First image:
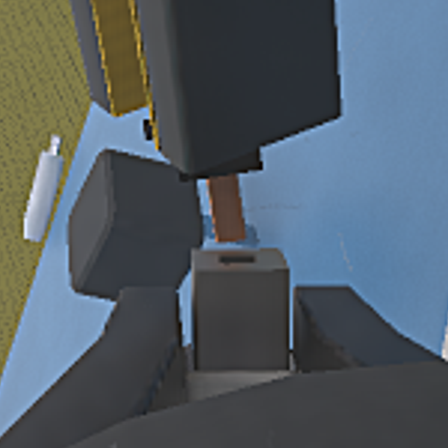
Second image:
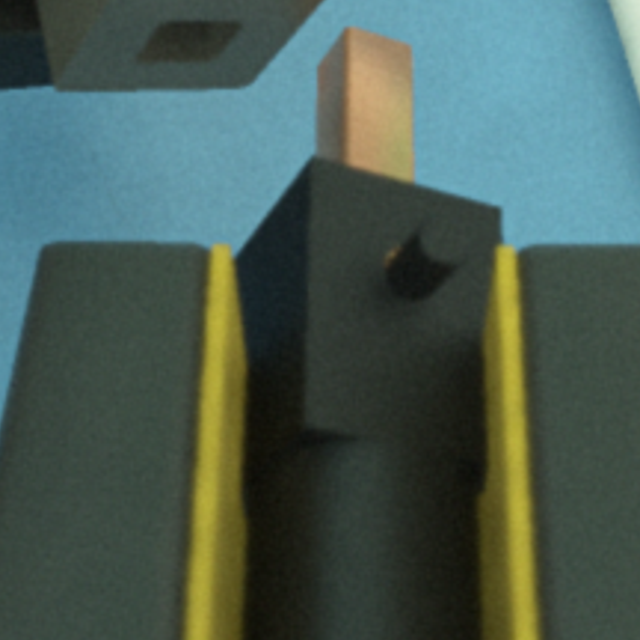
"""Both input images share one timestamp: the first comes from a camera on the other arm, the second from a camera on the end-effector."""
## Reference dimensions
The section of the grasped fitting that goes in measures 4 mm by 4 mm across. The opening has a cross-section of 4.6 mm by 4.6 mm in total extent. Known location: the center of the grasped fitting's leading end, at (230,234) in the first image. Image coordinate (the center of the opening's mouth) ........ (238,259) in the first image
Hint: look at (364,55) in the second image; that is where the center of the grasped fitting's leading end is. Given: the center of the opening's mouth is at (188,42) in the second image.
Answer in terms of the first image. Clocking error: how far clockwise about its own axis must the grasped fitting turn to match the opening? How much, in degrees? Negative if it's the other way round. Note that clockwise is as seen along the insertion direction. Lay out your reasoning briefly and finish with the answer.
Across its tip, its midline runs from (214,236) to (246,232)
Matched to the opening, that would run from (214,236) to (246,231)
So it's rolled about 0°
=> 0
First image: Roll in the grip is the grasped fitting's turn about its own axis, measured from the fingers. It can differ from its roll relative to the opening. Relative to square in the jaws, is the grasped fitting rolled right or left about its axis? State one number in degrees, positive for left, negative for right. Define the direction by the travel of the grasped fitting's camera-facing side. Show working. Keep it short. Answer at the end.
Across its tip, its midline runs from (214,236) to (246,232)
Square in the fingers, that would run from (216,239) to (244,228)
So it's rolled about 25° left
=> 25
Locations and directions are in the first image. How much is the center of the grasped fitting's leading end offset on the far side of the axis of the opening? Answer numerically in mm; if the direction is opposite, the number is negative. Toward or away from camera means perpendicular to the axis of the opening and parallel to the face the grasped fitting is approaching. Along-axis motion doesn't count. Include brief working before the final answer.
The first image: tip at (230,234), opening at (238,259)
The second image: tip at (364,55), opening at (188,42)
Let g be the gap along the axis, d the offset away from the first image's camera, and s the offset to the right in the first image
s ≈ -0.9 mm
In the first image it looks 3.1 mm out along the axis: 0.97 g + 0.22 d = 3.1
In the second image it looks 8.9 mm across the axis (right is positive): 0.87 d - 0.49 s = 8.9
Solving: g = 1.0 mm, d = 9.7 mm
=> 9.7
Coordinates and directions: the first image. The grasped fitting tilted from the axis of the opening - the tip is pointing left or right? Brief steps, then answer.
Tip at (230,234)
10 mm back along its center line: (220,165)
If it were straight, that would be at (229,156)
The difference has a component of 9.7 px left
At about 8.03 px/mm, that's 9.7 / 8.03 = 1.2 mm
Its tail end leans asin(1.2 / 10) = 7° that way, so its tip points right
=> Right
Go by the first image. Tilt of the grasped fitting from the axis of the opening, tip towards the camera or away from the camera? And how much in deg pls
Away, 20°
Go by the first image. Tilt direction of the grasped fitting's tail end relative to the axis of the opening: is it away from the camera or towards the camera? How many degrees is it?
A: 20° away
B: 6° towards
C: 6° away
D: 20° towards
D
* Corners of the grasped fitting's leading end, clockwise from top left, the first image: (213,228), (244,224), (247,240), (216,244)
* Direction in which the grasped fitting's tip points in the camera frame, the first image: [0.17, 0.88, 0.45]
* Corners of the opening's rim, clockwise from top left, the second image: (161,21), (246,21), (213,62), (131,63)
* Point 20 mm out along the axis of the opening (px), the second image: (273,426)
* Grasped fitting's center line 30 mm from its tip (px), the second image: (361,601)
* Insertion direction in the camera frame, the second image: [-0.23, -0.93, 0.27]
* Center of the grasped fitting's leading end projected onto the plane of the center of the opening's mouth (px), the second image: (360,38)
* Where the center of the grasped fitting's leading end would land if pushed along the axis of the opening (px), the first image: (230,241)
